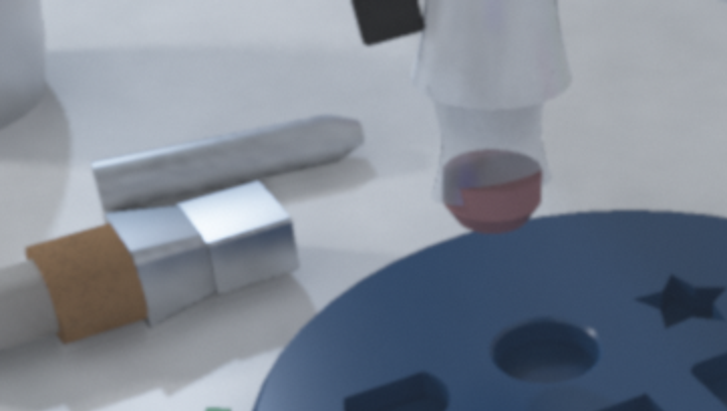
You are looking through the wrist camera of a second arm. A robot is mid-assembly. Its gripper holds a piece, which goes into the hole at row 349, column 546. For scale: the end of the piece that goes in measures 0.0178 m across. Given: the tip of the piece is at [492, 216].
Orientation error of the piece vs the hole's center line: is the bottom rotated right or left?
left
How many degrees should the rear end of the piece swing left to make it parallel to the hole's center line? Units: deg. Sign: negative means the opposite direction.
+2
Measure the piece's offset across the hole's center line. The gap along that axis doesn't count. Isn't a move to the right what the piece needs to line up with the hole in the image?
Yes
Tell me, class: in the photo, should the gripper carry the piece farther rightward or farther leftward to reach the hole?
It should carry it farther rightward.
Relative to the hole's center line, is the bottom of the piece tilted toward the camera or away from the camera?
toward
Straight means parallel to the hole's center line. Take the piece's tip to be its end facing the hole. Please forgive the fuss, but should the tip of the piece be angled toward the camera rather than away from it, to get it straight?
No
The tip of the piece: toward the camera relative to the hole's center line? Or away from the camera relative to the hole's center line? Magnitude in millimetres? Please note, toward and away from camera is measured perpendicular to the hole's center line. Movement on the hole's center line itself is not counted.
away, 10.4 mm
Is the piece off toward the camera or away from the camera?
away from the camera
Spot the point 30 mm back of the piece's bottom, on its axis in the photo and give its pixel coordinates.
[491, 55]
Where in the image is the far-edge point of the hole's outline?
[544, 318]
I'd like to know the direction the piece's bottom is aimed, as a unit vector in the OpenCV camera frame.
[-0.01, 0.80, 0.59]
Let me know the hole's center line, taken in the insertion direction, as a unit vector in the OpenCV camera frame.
[0.03, 0.77, 0.64]
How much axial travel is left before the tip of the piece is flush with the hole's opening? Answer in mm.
22.2 mm
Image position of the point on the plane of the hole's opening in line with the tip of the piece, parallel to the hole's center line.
[497, 318]
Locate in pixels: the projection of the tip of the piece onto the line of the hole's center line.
[543, 245]
